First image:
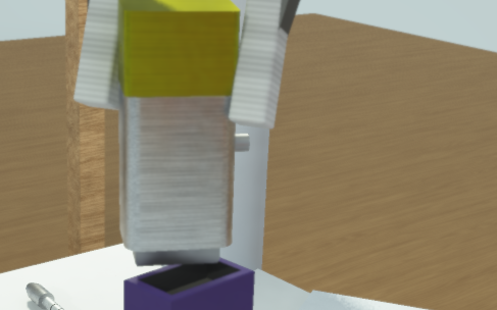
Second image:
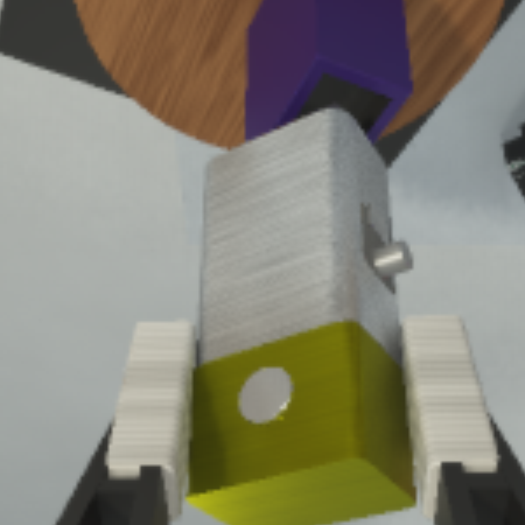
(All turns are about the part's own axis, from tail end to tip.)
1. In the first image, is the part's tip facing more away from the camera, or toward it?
Away
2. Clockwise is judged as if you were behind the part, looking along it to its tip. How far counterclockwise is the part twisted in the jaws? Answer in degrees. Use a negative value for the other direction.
29
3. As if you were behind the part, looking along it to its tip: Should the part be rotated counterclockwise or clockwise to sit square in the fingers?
Clockwise
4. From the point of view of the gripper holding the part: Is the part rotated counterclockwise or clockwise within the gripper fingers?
Counterclockwise
